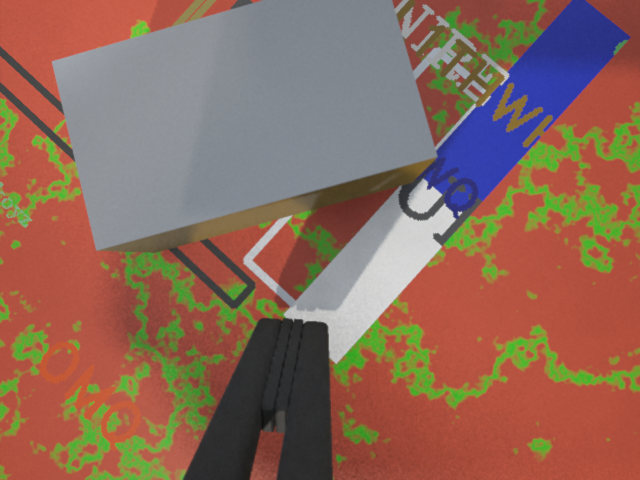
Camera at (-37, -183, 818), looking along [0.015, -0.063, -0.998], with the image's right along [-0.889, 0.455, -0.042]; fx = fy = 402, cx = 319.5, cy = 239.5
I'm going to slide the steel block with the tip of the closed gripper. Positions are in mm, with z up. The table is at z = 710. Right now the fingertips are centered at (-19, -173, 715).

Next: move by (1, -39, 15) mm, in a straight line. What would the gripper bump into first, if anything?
The steel block
